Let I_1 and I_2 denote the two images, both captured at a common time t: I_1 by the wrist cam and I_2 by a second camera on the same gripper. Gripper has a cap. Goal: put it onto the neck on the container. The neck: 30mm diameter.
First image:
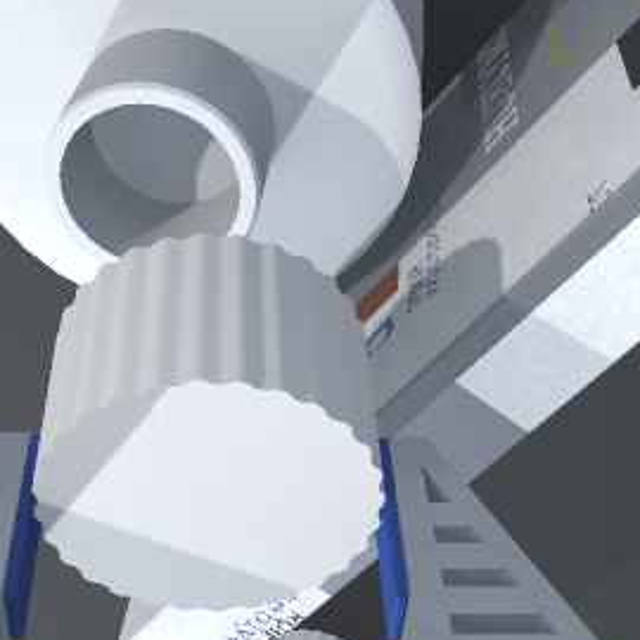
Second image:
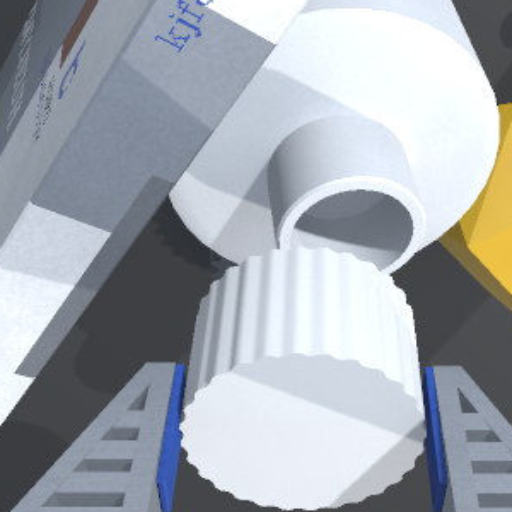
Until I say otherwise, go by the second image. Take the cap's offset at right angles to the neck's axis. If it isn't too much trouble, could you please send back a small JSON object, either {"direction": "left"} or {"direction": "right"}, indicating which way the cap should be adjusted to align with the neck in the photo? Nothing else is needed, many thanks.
{"direction": "right"}
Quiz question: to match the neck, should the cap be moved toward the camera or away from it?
Away from it
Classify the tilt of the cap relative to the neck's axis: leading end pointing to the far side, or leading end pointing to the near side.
Far side
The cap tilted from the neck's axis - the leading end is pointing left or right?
Right
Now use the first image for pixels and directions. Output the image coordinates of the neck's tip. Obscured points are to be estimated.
(149, 188)
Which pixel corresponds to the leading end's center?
(212, 357)
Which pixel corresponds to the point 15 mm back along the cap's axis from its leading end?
(210, 450)
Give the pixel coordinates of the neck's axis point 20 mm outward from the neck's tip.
(118, 266)
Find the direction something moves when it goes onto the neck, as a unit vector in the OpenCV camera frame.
[0.10, -0.57, 0.82]
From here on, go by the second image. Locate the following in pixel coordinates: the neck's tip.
(352, 237)
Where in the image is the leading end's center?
(305, 330)
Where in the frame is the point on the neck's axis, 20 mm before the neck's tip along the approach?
(370, 313)
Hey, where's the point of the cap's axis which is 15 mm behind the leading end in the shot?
(304, 398)
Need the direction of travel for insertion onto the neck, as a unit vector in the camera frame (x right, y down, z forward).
[-0.17, -0.73, 0.66]
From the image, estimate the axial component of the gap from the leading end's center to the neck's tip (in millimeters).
27.9
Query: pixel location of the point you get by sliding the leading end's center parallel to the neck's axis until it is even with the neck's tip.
(287, 218)
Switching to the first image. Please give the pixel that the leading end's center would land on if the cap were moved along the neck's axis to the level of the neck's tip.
(242, 238)
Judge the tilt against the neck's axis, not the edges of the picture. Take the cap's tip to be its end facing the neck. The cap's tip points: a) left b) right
a
